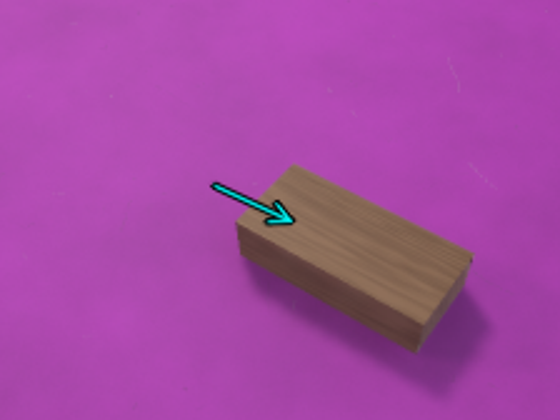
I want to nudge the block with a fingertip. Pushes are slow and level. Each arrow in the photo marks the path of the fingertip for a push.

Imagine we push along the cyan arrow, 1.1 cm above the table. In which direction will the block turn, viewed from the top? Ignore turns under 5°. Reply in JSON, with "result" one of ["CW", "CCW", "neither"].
{"result": "neither"}
